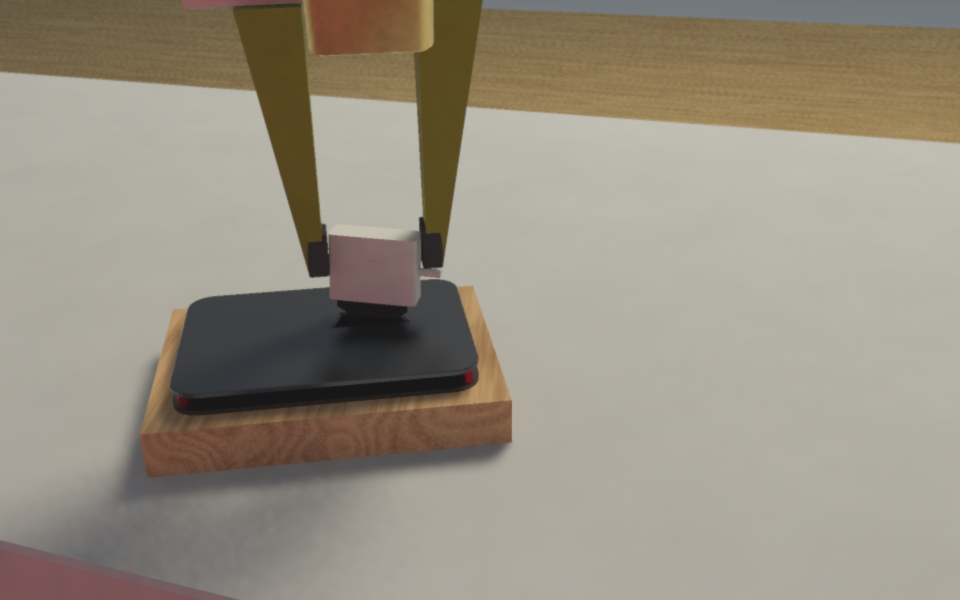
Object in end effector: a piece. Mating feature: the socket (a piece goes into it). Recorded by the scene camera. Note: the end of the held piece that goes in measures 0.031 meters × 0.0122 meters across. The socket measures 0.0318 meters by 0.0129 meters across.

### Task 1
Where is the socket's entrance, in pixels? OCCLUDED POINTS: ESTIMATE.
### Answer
(369, 317)
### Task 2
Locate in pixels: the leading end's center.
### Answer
(375, 313)
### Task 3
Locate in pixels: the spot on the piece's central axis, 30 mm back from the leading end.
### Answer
(375, 249)
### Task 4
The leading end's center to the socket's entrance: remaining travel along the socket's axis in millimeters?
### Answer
1.9 mm
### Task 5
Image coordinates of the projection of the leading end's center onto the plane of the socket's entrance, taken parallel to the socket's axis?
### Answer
(375, 317)
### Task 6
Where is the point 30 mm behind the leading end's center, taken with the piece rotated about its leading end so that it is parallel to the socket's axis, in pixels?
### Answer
(370, 249)
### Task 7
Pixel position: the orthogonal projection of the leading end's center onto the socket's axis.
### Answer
(368, 313)
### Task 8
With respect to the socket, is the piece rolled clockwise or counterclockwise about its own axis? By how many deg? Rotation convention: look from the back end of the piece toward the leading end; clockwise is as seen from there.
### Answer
Clockwise, 16°
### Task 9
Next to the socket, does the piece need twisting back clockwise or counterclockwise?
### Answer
counterclockwise
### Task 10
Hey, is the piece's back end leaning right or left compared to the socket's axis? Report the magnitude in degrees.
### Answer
Right, 3°
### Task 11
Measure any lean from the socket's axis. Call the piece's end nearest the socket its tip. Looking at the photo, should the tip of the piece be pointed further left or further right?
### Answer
It should be pointed further right.
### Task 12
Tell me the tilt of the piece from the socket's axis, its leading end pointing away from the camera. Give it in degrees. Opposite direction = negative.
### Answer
-1
